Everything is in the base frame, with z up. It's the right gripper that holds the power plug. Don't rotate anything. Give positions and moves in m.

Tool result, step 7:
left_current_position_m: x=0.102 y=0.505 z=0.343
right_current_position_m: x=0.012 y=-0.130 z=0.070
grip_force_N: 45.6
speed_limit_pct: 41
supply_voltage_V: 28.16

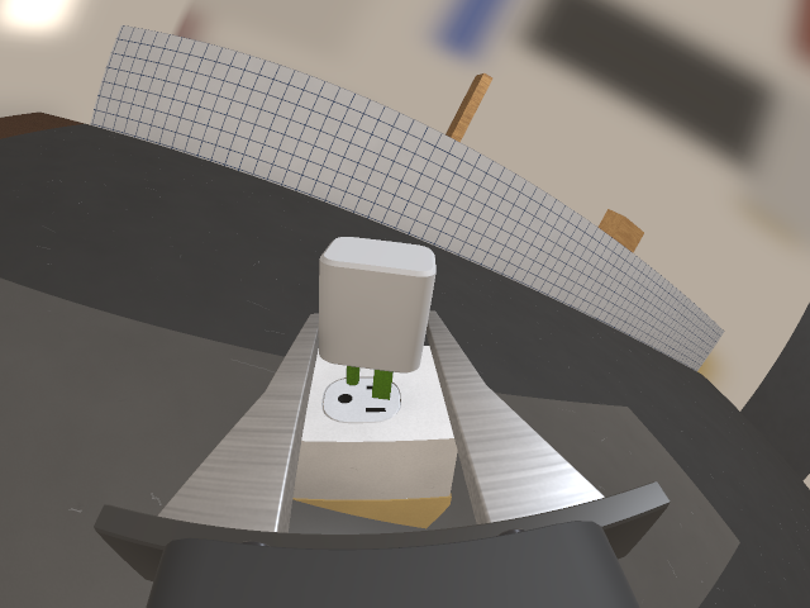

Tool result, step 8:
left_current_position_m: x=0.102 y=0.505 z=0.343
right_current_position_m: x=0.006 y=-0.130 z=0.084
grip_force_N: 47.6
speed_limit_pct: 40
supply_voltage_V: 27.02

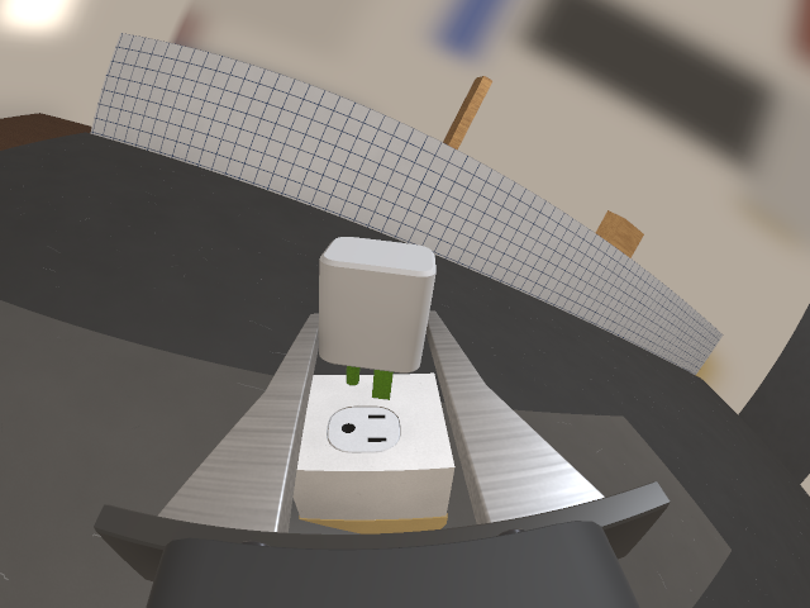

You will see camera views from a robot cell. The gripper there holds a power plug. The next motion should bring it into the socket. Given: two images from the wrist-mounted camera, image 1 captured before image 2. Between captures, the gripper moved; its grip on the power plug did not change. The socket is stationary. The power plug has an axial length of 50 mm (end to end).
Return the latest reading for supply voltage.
27.02 V
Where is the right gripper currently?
x=0.006 y=-0.130 z=0.084
